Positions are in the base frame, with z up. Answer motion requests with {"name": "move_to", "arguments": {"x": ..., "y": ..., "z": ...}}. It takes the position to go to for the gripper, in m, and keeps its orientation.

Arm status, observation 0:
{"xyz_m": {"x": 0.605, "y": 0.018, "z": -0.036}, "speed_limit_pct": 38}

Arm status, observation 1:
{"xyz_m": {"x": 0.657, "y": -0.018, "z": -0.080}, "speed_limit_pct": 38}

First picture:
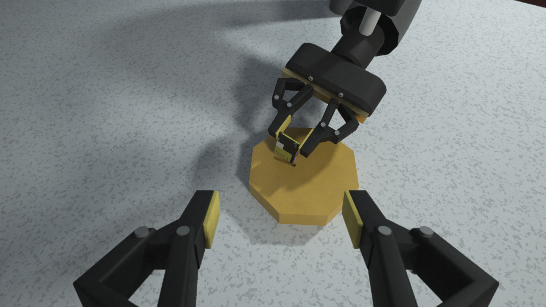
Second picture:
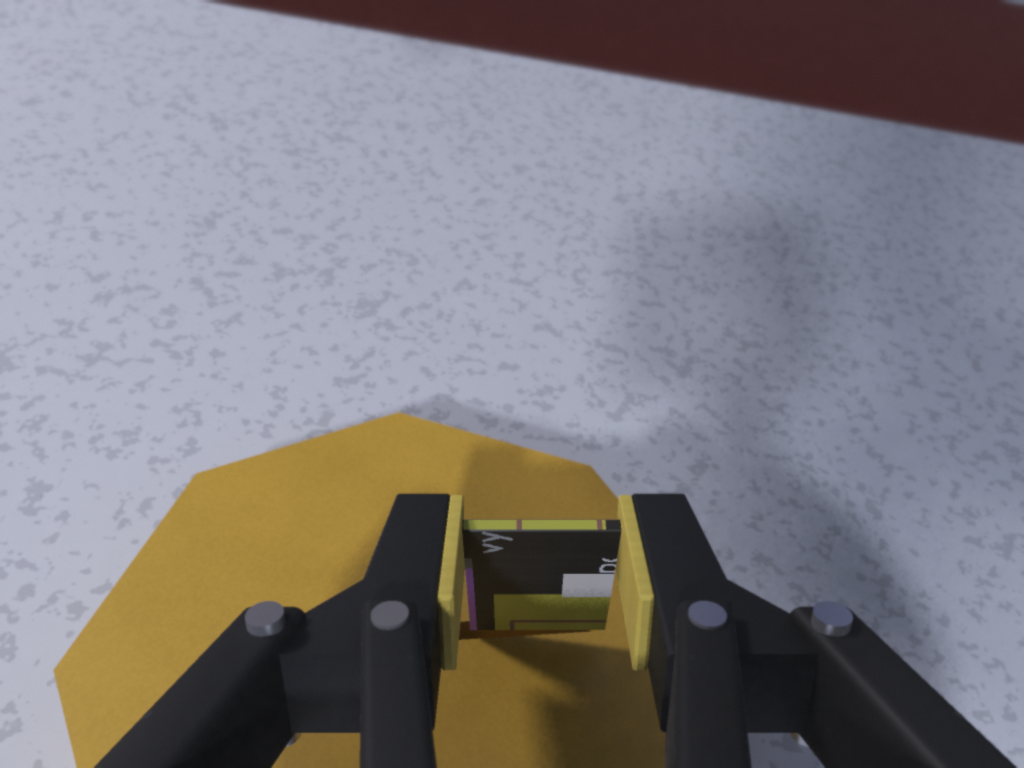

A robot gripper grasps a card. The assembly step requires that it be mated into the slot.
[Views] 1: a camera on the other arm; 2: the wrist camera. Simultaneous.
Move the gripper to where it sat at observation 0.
{"name": "move_to", "arguments": {"x": 0.605, "y": 0.018, "z": -0.036}}
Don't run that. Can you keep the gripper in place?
{"name": "move_to", "arguments": {"x": 0.657, "y": -0.018, "z": -0.080}}
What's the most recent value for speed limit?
38%
